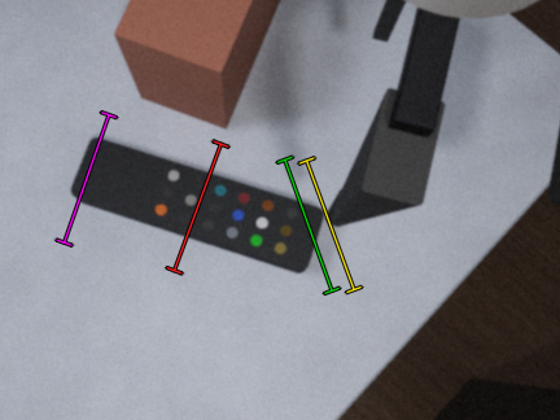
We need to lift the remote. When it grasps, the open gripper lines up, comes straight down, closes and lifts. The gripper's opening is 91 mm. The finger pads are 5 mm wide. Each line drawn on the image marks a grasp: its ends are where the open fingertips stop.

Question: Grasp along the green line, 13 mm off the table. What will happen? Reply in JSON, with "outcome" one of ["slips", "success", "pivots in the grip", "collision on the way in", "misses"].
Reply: {"outcome": "slips"}
